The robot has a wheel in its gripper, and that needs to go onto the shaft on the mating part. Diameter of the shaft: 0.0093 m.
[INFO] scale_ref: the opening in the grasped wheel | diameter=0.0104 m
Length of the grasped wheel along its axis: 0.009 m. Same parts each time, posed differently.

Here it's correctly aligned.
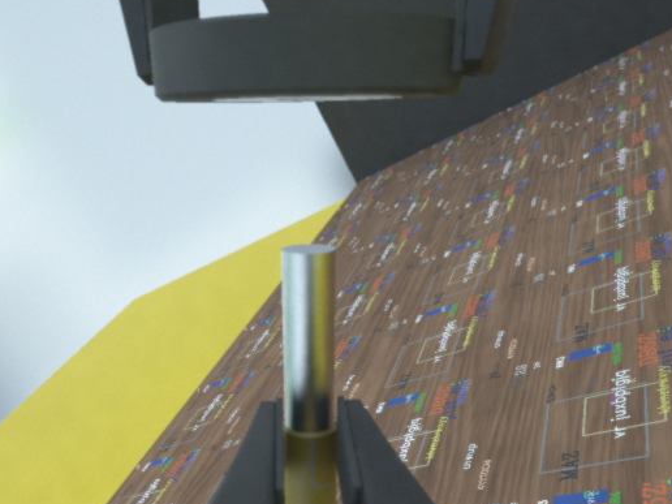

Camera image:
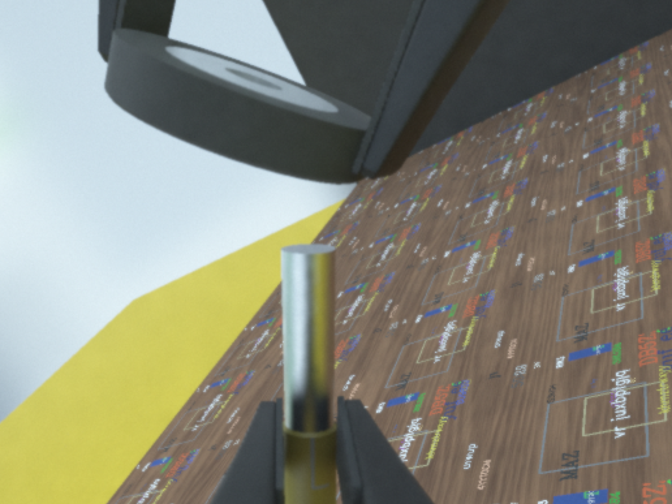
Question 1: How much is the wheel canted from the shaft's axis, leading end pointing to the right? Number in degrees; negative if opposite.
-19
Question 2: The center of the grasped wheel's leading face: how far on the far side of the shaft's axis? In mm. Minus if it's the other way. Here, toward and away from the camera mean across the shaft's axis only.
12.1
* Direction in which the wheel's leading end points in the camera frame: [-0.32, 0.81, 0.49]
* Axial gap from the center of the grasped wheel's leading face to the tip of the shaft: 18.2 mm
